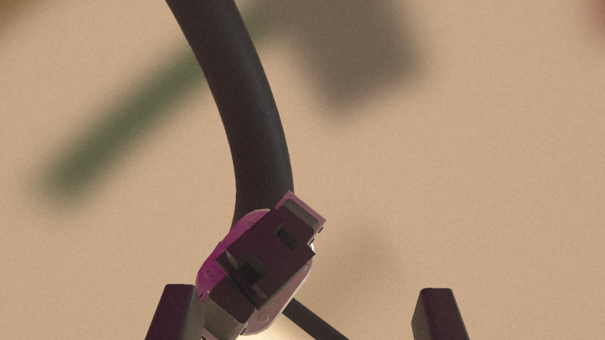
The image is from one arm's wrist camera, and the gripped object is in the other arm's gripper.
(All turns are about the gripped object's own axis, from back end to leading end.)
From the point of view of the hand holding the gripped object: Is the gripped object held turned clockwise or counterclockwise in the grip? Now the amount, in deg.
Counterclockwise, 10°
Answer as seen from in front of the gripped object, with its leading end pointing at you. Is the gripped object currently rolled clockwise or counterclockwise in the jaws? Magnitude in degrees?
Clockwise, 10°
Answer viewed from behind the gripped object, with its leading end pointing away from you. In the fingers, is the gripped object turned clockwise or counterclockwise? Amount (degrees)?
Counterclockwise, 10°
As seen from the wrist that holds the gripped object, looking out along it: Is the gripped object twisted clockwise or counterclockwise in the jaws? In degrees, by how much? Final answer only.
Counterclockwise, 10°
